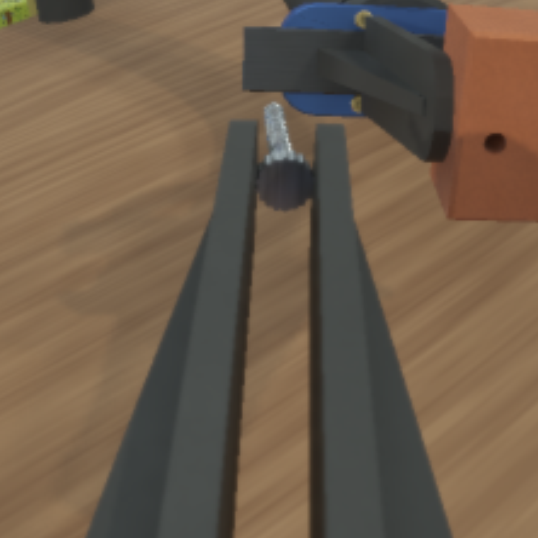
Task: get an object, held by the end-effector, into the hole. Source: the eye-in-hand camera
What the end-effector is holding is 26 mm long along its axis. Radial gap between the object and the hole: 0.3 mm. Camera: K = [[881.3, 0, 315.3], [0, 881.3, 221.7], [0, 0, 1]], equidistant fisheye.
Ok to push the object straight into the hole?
Not yet. Swing the object's rear end 3 degrees to the left, pivoting on its tip. Shift the object 30.5 mm to the right and 16.4 mm further from the camera. Then slide it straight in.
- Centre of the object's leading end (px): (273, 112)
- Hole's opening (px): (495, 143)
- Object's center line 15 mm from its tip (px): (279, 150)
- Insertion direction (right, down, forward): [-0.04, -0.45, 0.89]
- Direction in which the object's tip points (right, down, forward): [-0.10, -0.45, 0.89]
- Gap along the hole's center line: 1.2 mm
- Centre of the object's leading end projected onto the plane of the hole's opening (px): (273, 109)
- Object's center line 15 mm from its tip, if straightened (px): (273, 150)
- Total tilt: 3 degrees
